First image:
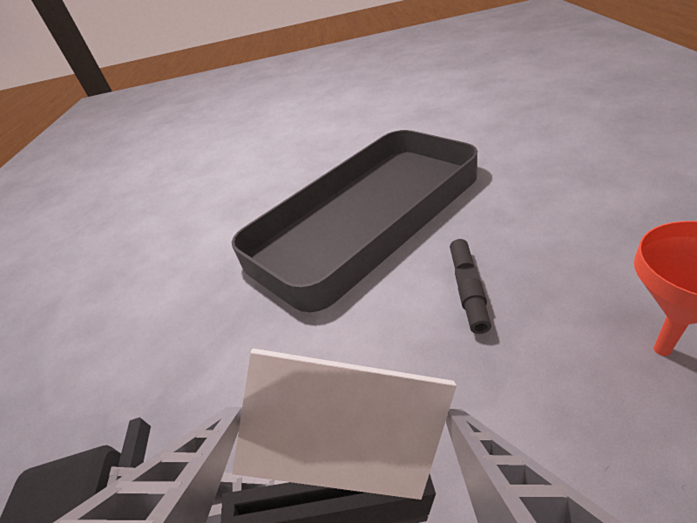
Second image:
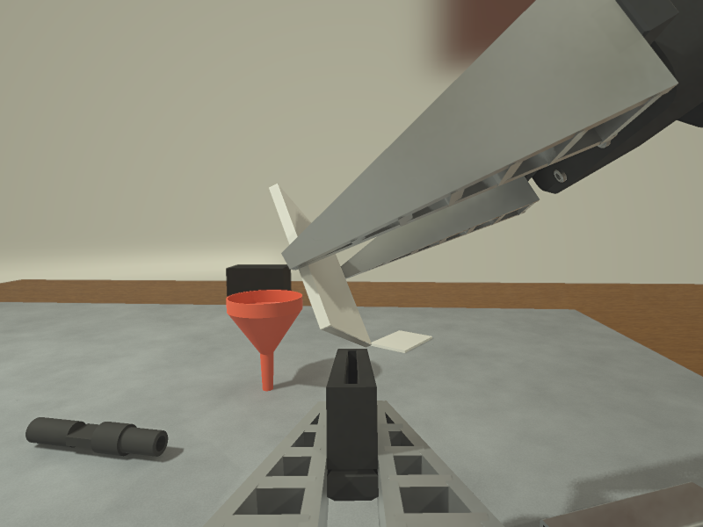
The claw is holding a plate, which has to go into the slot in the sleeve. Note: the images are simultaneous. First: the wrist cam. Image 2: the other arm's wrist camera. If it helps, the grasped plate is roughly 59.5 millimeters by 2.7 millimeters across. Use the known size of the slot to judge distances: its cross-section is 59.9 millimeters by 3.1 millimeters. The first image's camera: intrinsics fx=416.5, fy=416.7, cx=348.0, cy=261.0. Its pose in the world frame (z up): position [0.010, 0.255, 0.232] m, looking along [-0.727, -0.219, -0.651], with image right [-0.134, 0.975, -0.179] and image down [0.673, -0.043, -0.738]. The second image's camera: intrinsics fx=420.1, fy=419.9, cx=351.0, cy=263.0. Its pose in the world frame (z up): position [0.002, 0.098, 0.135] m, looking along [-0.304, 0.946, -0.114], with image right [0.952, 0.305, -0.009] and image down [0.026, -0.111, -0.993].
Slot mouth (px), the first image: (329, 493)
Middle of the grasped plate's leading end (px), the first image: (328, 484)
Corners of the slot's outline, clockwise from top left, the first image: (235, 504), (417, 473), (419, 482), (234, 515)
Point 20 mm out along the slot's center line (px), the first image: (327, 465)
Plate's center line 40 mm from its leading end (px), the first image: (354, 372)
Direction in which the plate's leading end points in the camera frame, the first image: [-0.20, 0.94, 0.27]
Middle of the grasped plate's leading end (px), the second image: (351, 339)
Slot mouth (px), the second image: (352, 362)
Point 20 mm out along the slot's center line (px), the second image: (351, 297)
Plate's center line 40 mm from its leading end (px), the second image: (309, 228)
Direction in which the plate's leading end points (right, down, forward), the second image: [0.36, 0.87, -0.32]
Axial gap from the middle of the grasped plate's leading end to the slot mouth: 7.2 mm
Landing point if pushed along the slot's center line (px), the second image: (352, 362)
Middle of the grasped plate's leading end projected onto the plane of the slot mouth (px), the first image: (329, 493)

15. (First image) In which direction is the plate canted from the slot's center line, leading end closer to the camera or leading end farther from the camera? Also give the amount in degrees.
Closer, 22°

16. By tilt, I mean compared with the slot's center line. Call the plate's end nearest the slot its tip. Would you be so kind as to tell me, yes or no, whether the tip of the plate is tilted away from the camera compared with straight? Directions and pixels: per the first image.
No

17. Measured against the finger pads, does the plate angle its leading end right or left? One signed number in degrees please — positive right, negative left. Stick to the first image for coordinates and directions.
-11

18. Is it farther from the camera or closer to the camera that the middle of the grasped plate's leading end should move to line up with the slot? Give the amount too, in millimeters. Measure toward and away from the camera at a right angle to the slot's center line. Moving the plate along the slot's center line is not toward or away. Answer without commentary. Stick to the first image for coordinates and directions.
Farther, 0.1 mm

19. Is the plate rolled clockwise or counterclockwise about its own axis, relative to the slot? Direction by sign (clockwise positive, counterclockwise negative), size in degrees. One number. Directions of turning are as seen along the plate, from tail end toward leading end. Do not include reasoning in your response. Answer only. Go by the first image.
10

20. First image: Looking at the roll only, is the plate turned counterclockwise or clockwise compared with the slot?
Clockwise

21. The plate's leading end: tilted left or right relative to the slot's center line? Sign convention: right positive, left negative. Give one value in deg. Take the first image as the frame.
-13

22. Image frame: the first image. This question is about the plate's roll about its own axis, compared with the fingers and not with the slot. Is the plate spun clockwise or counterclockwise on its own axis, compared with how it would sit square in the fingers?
Counterclockwise
